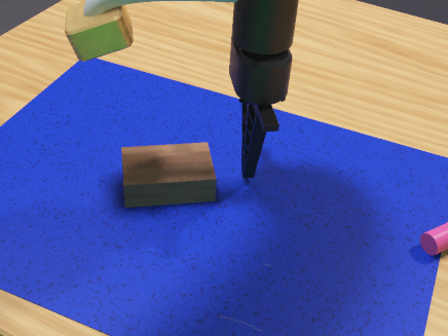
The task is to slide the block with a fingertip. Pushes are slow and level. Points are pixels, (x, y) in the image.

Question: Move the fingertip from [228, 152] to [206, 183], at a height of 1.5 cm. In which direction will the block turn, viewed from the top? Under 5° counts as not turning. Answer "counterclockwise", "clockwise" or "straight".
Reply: clockwise
